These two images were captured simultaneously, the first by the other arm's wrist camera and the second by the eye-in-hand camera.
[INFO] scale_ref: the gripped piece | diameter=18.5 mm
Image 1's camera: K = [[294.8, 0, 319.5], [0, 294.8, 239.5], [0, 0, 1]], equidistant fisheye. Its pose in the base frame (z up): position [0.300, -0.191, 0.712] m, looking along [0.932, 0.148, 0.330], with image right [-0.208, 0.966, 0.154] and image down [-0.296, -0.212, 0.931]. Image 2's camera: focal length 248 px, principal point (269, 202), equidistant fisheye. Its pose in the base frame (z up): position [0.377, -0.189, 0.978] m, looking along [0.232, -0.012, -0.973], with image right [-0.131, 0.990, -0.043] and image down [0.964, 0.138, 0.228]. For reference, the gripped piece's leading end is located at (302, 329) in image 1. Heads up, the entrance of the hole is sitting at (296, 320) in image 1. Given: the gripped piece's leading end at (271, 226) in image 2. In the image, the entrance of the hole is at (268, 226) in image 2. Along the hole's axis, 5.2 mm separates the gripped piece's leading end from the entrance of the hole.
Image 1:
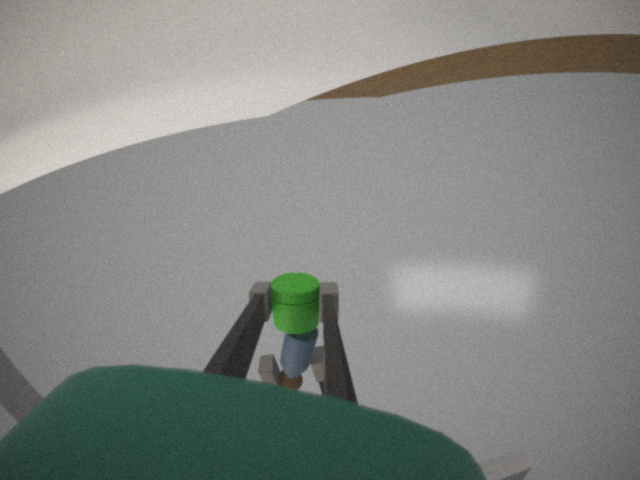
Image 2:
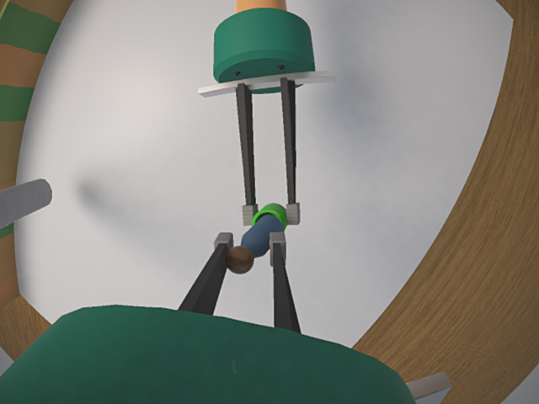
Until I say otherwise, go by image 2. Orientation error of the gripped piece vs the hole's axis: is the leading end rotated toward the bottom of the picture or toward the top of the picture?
Up

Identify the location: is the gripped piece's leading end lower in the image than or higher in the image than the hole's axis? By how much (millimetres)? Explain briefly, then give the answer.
Leading end at (271, 226), hole at (268, 226)
Gap along the axis ≈ 5.2 mm
Pushed straight in, it lands at (272, 224)
Its miss has a component of 1.9 px toward the top of the picture
Scale that way ≈ 1.29 px/mm
Offset = 1.9 / 1.29 = 1.5 mm
Answer: Higher, 1.5 mm

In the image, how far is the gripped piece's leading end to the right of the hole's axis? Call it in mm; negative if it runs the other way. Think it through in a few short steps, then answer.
Leading end at (271, 226), hole at (268, 226)
Gap along the axis ≈ 5.2 mm
Pushed straight in, it lands at (272, 224)
Its miss has a component of 4.4 px right
Scale that way ≈ 1.32 px/mm
Offset = 4.4 / 1.32 = 3.3 mm
Answer: 3.3

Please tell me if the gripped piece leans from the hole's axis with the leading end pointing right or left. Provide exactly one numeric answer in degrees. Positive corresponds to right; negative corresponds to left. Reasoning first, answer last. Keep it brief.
Leading end at (271, 226)
50 mm back along its center line: (236, 262)
If it were straight, that would be at (252, 254)
The difference has a component of 16.8 px left
At about 1.76 px/mm, that's 16.8 / 1.76 = 9.5 mm
Its tail end leans asin(9.5 / 50) = 11° that way, so its leading end points right
Answer: 11
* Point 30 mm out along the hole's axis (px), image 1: (297, 361)
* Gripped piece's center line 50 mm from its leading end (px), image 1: (289, 382)
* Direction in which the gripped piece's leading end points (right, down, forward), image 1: [0.21, -0.89, -0.41]
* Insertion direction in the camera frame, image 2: [0.21, -0.20, 0.96]
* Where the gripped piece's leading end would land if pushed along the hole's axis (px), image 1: (302, 322)

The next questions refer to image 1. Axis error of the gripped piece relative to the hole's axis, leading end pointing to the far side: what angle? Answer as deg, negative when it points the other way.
-8

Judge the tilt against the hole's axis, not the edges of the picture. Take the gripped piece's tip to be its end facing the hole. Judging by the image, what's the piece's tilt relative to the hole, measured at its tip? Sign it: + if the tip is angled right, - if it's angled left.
11°
